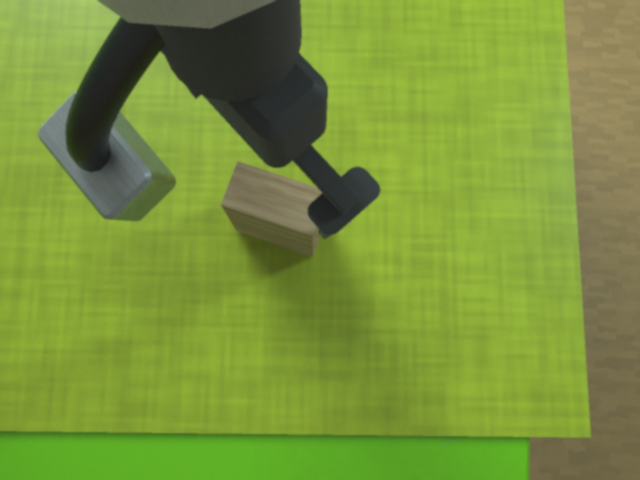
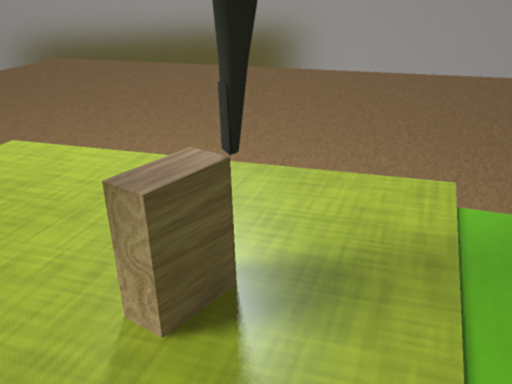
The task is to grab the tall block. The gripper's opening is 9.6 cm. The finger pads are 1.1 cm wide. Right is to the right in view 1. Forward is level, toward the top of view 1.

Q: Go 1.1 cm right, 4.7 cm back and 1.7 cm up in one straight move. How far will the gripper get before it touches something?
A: All the way
